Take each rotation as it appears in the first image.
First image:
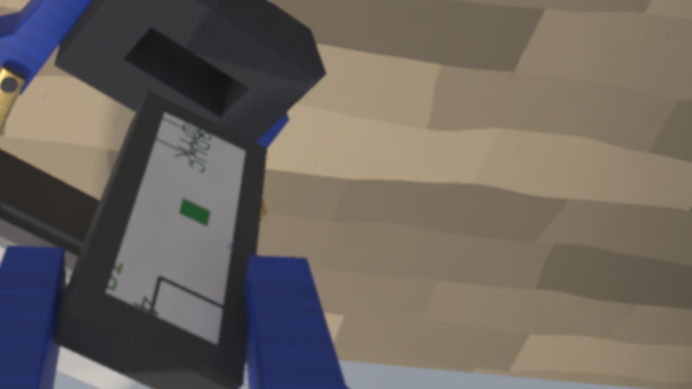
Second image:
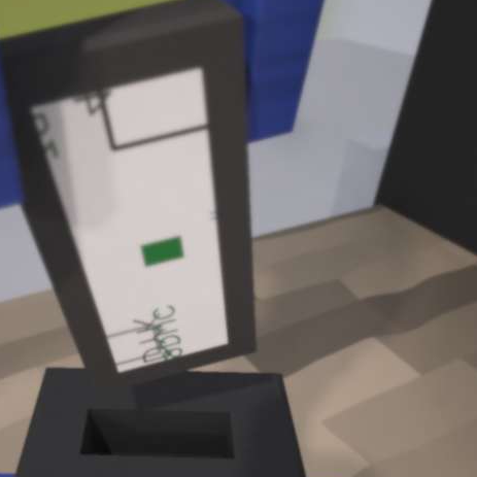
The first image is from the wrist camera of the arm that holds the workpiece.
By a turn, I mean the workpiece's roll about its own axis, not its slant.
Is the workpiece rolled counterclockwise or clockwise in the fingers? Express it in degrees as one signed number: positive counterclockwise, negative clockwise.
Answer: -21.7

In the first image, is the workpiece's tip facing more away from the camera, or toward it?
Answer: Away
